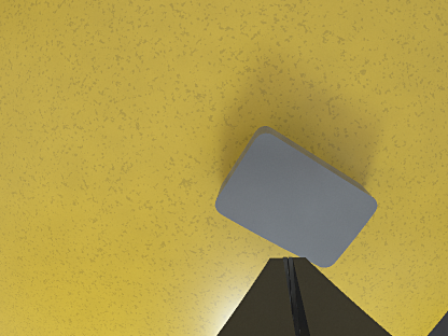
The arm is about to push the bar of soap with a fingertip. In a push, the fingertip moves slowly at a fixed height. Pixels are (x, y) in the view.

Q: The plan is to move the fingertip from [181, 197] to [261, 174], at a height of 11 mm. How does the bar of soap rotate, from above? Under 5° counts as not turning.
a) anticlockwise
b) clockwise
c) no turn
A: b
